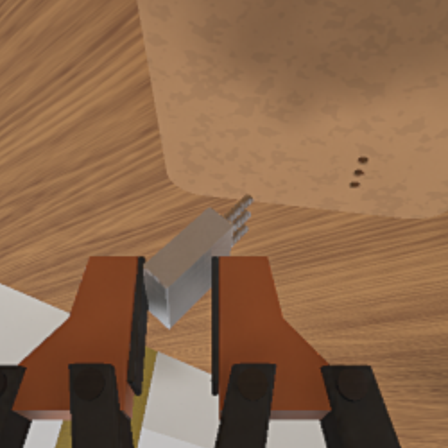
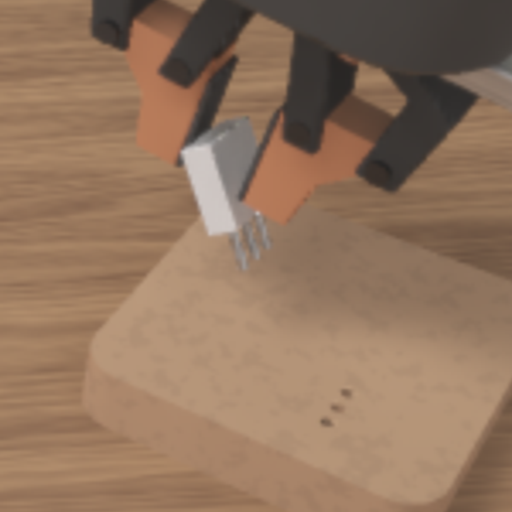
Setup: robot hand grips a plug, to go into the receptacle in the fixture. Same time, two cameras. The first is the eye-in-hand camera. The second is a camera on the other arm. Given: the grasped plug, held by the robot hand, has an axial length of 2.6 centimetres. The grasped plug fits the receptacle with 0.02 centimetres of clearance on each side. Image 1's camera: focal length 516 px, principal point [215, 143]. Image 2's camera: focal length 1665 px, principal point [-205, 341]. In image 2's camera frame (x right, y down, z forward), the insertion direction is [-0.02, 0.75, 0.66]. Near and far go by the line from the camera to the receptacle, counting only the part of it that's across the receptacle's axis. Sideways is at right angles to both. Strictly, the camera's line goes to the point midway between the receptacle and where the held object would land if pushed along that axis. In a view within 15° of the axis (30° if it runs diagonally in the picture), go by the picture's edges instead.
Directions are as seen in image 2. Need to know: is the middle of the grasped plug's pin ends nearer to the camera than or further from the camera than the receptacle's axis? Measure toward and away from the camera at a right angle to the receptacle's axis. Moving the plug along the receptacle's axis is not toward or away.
further
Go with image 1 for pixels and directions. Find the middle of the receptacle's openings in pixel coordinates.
[358, 173]
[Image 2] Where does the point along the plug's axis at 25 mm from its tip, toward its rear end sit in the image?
[216, 137]
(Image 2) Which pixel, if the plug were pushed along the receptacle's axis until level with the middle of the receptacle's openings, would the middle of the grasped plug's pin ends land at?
[236, 333]
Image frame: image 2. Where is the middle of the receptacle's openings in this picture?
[338, 407]
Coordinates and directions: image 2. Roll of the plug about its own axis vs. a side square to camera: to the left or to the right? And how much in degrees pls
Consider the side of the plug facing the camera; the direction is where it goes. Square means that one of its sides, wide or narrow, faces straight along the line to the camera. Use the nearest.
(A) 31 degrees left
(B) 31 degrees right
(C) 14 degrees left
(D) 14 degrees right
A
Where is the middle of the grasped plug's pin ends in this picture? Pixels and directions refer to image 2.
[255, 258]
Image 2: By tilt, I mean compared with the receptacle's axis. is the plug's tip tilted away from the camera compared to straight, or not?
no
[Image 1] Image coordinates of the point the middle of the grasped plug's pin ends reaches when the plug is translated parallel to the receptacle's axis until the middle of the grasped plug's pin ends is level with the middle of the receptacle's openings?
[256, 140]
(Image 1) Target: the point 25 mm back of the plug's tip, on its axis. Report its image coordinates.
[159, 296]
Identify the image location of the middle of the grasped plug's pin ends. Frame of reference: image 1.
[247, 213]
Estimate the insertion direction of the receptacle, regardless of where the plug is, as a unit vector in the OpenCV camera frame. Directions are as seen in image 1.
[0.15, -0.78, 0.60]
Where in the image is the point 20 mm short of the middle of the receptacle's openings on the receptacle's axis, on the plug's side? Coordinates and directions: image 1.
[360, 250]
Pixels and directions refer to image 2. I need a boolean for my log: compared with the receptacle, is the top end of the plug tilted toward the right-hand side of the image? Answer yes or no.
no
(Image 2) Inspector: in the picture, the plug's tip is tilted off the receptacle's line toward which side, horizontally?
Right
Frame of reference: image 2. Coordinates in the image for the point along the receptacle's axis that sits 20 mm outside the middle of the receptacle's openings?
[363, 327]
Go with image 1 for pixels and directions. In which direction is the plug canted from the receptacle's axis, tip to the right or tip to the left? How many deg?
right, 32 degrees
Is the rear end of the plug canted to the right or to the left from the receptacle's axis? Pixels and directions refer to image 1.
left
